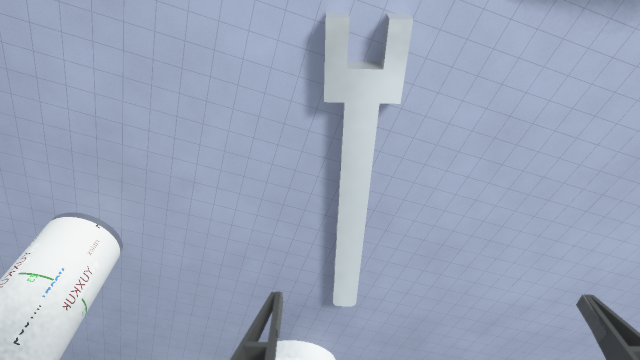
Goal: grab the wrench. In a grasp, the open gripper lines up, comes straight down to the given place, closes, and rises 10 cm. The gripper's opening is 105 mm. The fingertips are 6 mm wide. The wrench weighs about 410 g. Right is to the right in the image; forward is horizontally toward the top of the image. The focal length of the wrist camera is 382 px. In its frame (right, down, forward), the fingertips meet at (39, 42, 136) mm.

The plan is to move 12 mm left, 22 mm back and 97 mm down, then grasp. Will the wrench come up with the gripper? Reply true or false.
false

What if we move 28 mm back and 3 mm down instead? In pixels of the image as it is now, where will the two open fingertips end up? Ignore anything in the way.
(287, 331) and (546, 334)

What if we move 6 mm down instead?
(284, 283) and (570, 286)
